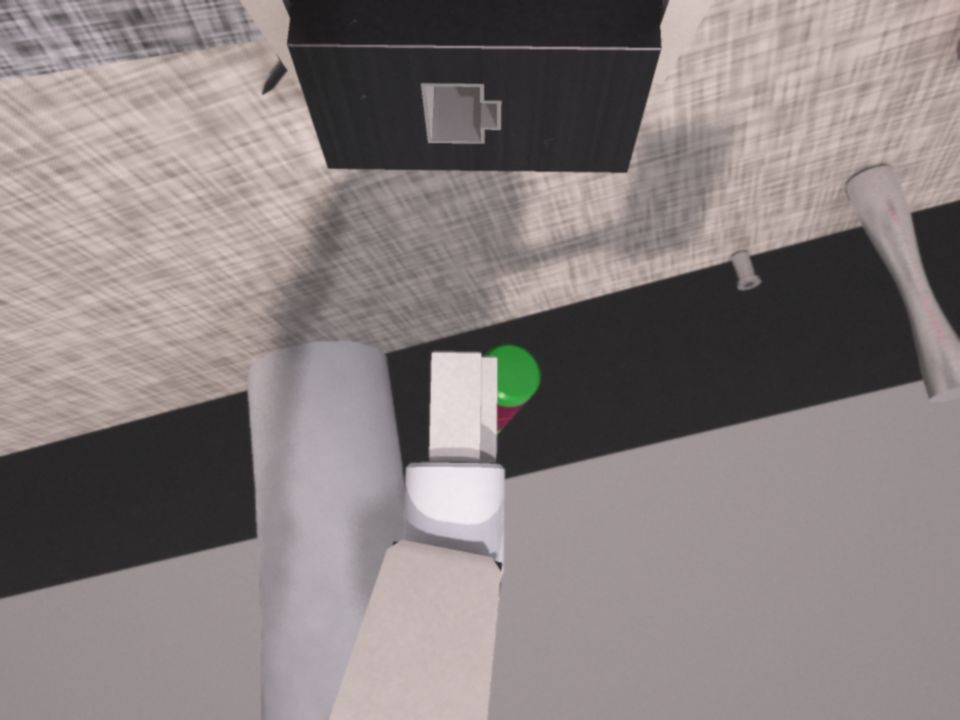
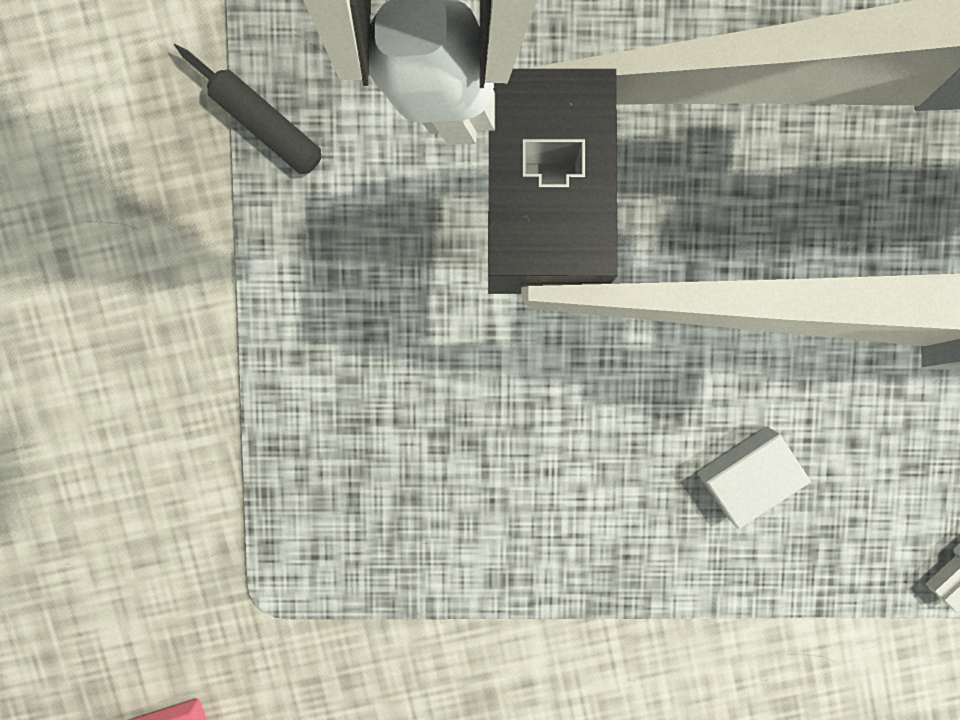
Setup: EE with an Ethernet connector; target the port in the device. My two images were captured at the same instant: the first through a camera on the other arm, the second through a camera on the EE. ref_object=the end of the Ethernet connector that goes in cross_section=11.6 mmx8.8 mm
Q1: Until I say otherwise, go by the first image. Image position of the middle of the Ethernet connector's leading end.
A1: [458, 358]

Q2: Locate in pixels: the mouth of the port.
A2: [454, 114]

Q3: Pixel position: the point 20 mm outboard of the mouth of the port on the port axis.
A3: [449, 250]

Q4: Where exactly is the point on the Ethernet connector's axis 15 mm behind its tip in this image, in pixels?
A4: [456, 465]

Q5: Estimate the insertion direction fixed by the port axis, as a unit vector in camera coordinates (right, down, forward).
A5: [0.02, -0.94, 0.34]

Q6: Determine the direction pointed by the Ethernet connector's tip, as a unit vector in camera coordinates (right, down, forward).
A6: [0.01, -0.99, 0.17]

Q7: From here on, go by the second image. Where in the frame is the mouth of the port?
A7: [554, 158]

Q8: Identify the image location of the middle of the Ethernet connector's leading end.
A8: [462, 114]

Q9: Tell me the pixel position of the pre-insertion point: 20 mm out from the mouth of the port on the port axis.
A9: [562, 125]

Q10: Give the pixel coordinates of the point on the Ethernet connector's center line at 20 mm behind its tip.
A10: [436, 69]

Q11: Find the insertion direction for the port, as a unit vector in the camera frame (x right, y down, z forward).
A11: [0.01, 0.07, 1.00]

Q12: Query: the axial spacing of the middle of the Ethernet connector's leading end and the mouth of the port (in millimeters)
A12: 28 mm

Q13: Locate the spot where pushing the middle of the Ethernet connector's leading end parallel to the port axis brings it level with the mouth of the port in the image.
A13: [466, 161]

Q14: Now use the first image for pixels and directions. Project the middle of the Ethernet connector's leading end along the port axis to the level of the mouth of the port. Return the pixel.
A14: [463, 187]

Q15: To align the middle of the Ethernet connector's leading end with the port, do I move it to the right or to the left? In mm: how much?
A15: Left, 2 mm

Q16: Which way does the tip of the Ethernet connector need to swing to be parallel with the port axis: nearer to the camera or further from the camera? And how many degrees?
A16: Further, 10°

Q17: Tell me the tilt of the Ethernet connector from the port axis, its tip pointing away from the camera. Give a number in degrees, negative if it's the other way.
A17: -10

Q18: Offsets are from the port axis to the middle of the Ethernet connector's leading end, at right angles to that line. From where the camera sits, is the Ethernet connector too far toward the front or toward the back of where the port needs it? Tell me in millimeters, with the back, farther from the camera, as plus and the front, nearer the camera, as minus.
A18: +18 mm

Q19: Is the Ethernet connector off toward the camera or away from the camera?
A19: away from the camera

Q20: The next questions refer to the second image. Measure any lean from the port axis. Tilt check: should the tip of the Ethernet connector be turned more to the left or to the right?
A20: left

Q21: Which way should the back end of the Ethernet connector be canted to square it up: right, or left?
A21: It should be canted right.
